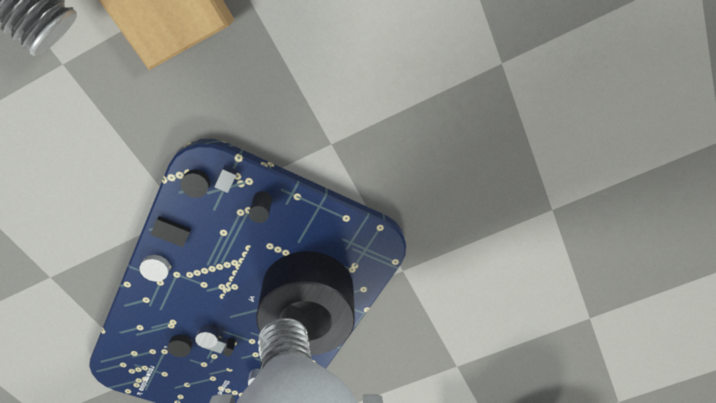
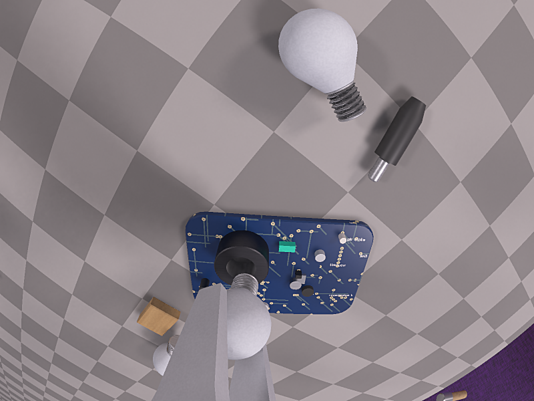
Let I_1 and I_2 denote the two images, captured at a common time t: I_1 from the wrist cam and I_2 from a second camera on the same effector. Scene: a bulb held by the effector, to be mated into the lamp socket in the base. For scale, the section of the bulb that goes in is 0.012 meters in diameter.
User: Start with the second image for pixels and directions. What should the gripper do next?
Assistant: Swing the bulb's back end 5° to the right and 9° away from the viewer, pivoting on its leading end. Move the bulb 2.9 mm to the left and 4.6 mm toward the viewer. Then push it straight in.
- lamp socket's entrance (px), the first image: [305, 321]
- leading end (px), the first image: [282, 335]
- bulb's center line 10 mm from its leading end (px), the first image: [286, 366]
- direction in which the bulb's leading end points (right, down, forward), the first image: [-0.23, -0.49, 0.84]
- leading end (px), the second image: [245, 283]
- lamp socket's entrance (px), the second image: [241, 268]
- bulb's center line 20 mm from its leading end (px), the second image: [238, 311]
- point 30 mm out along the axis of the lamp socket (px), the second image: [234, 320]
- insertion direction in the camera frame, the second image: [0.02, -0.46, 0.89]
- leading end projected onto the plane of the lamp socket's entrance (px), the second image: [246, 276]
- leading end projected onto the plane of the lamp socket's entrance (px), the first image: [284, 321]
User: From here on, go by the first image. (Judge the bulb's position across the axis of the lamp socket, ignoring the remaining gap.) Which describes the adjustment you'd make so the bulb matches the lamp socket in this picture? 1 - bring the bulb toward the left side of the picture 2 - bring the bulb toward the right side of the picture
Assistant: 2
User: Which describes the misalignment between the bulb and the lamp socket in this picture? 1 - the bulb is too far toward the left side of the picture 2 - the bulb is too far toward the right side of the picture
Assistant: 1
